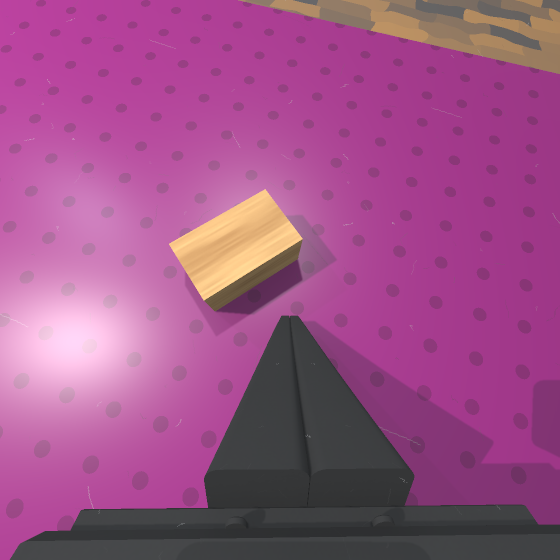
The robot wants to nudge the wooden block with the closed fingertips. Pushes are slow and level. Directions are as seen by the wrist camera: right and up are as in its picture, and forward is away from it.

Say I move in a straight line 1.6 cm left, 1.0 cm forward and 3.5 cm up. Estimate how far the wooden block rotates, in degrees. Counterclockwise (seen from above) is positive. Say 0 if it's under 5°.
16

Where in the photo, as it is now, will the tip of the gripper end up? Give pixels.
(260, 263)

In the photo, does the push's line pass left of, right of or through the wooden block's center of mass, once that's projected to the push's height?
Right of it

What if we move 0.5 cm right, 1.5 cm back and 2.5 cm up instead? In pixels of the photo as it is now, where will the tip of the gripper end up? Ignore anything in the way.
(300, 280)
